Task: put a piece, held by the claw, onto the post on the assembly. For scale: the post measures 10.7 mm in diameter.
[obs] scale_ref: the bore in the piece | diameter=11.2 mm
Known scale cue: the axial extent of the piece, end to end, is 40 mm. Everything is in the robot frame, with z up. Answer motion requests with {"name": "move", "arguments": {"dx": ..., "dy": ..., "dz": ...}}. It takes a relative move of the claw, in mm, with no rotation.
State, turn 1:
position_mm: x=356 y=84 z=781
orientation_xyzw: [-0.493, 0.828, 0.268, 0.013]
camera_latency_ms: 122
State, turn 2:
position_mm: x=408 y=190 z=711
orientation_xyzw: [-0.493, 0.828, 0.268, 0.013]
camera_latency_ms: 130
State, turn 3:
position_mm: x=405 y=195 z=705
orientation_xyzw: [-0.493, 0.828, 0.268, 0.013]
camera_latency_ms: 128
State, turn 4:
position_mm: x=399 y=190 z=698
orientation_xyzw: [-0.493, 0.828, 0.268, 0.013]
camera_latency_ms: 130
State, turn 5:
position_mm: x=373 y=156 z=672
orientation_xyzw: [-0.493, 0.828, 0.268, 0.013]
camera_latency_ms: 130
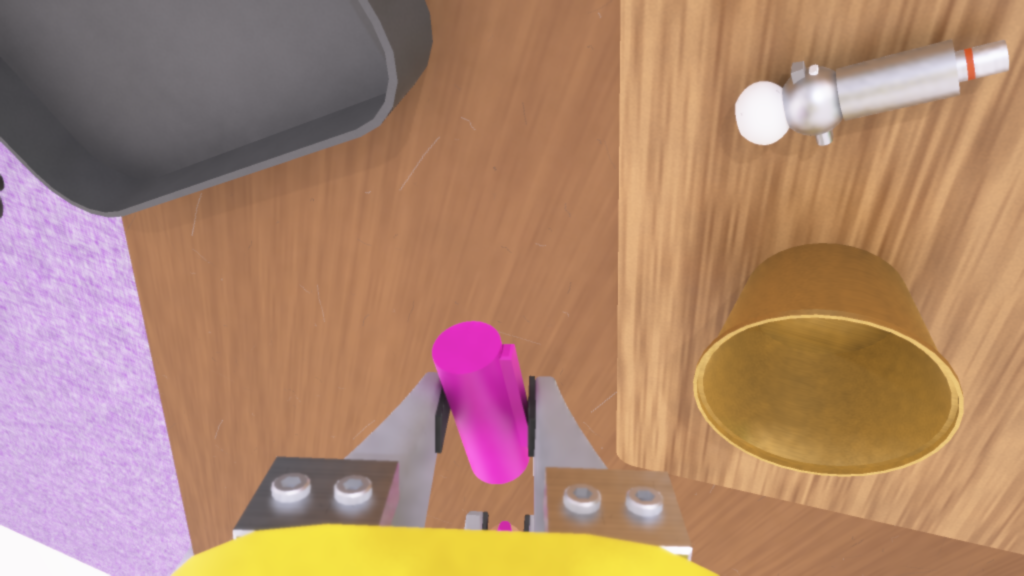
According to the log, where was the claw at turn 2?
x=408 y=190 z=711
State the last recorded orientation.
[-0.493, 0.828, 0.268, 0.013]
